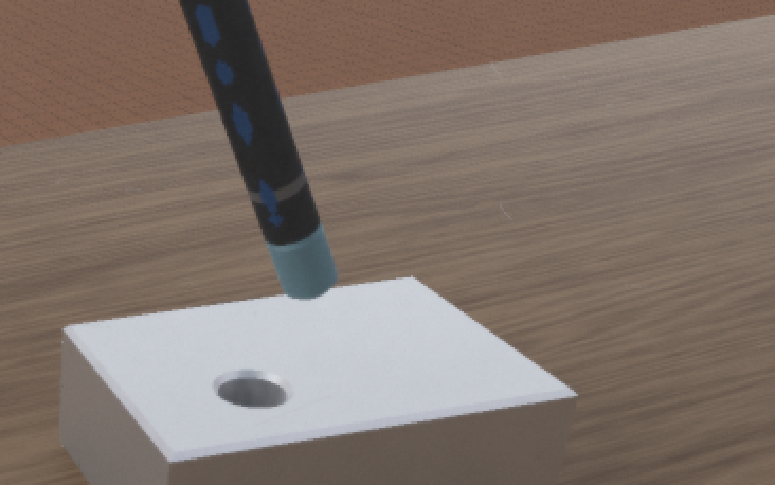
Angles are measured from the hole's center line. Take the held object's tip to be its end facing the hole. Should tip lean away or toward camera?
toward
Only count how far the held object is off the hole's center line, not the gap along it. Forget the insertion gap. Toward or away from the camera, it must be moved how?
Away from the camera
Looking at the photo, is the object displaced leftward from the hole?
No
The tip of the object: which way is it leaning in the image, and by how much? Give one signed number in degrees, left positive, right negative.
-21°
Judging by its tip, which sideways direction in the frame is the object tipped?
Right
